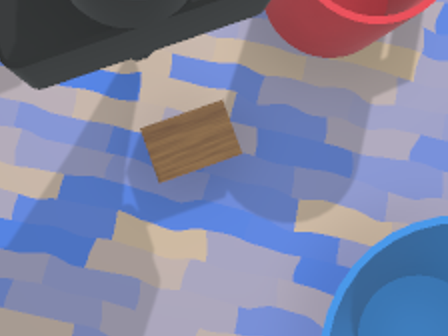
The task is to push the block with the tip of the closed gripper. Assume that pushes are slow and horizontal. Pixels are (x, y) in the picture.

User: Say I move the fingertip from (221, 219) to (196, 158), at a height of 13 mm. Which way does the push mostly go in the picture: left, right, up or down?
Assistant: up

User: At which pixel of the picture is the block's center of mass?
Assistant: (190, 142)

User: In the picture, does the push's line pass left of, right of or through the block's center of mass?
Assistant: Through it

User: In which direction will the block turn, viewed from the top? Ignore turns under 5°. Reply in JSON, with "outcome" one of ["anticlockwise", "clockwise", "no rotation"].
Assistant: {"outcome": "no rotation"}
